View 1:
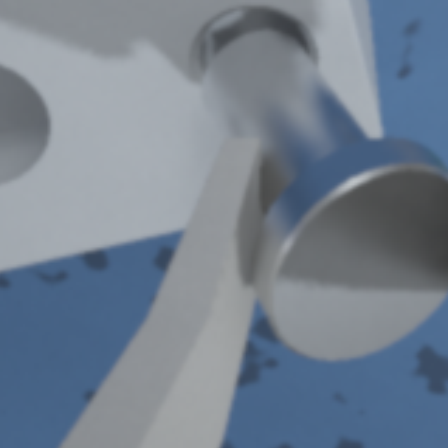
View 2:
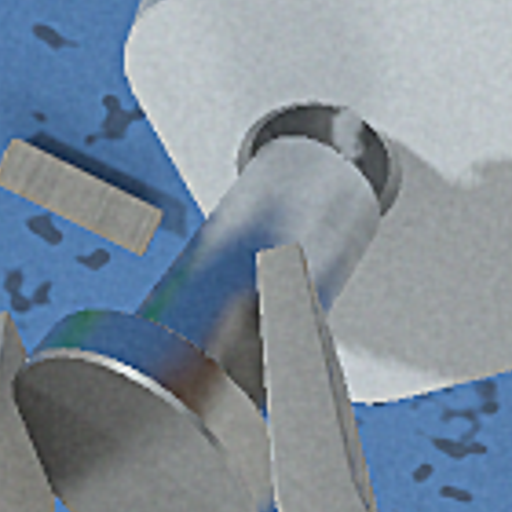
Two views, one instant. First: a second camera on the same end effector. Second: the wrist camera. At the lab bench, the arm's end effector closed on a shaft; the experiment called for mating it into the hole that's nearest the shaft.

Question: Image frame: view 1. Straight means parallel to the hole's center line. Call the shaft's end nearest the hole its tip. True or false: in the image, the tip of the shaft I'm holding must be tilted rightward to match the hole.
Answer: True
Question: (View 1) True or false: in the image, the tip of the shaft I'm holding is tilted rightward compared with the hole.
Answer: False
